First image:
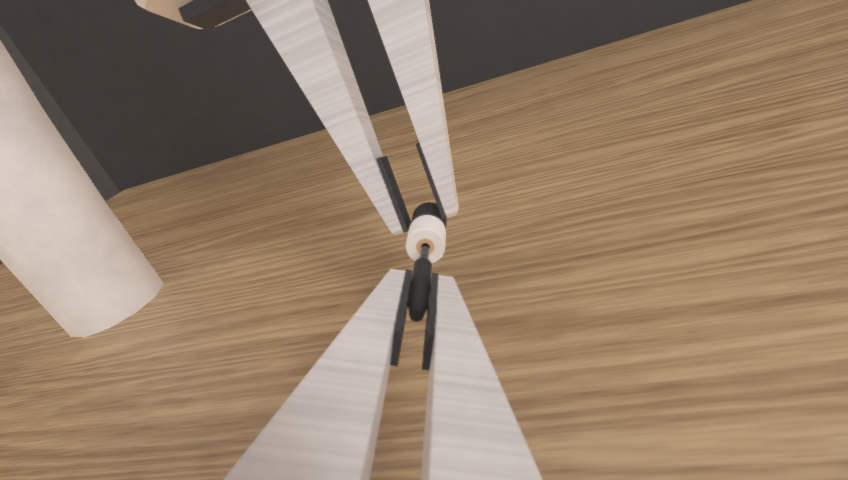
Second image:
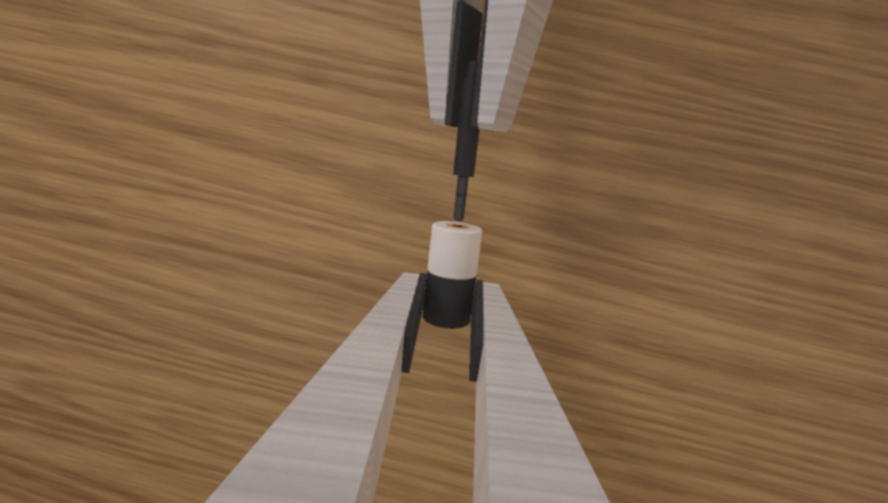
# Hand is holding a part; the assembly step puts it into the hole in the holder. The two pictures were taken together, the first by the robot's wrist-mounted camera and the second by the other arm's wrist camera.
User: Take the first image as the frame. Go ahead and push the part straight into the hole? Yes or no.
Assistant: Yes. It's lined up and straight, so guide it straight in.
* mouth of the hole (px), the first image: (425, 247)
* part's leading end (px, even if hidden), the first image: (425, 249)
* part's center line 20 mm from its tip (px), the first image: (421, 273)
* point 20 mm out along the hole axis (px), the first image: (421, 270)
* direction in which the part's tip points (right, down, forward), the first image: [0.06, -0.41, 0.91]
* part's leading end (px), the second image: (458, 220)
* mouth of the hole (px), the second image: (457, 226)
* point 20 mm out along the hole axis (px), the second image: (465, 162)
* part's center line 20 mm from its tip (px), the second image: (465, 155)
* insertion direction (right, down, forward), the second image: [-0.11, 0.96, 0.24]
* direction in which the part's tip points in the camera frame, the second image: [-0.10, 0.97, 0.24]
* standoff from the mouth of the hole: 2 mm
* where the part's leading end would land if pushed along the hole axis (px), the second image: (457, 226)
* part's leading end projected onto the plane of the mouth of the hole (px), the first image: (425, 247)
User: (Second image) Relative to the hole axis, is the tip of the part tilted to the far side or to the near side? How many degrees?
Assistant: 0.2 degrees to the far side
